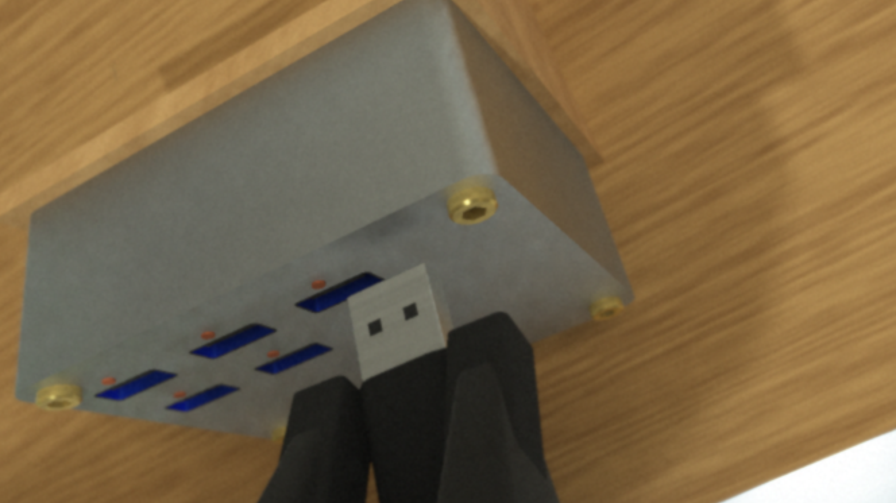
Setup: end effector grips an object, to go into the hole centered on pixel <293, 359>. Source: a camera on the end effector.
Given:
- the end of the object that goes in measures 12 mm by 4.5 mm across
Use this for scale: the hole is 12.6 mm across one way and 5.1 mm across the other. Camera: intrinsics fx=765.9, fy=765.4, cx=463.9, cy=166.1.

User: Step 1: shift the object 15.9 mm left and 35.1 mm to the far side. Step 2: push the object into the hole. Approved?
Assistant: Yes. It's already straight, so go ahead.

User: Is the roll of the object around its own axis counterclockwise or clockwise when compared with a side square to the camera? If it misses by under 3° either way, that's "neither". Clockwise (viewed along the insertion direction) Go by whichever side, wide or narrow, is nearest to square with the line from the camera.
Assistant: Counterclockwise
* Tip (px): [392, 284]
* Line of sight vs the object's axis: 65°
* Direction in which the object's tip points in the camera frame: [-0.25, -0.81, 0.53]
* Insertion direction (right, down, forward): [-0.22, -0.82, 0.52]
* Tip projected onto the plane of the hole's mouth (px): [386, 249]
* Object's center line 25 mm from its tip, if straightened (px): [430, 479]
